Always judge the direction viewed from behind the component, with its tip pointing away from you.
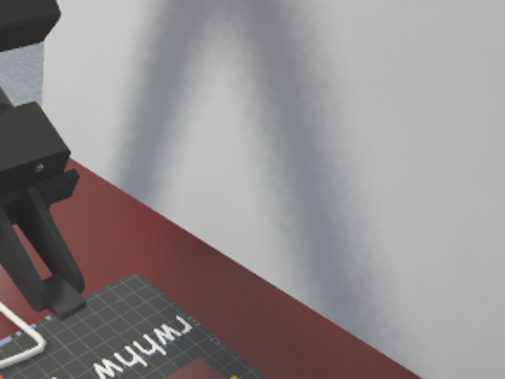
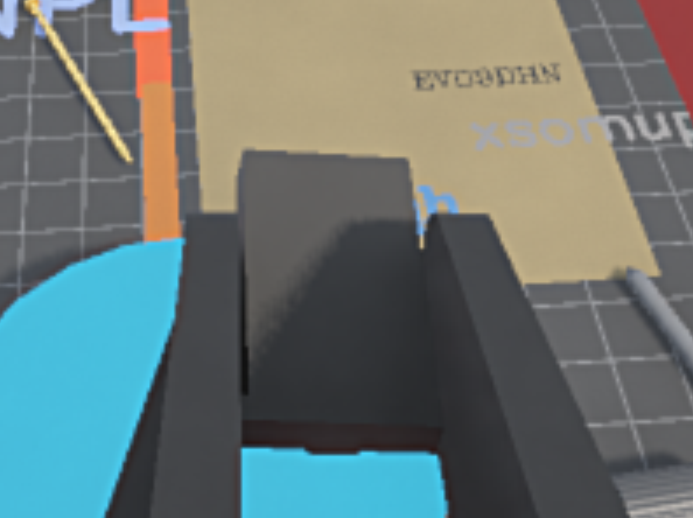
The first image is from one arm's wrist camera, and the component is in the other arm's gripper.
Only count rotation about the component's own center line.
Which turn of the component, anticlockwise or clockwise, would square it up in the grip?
anticlockwise
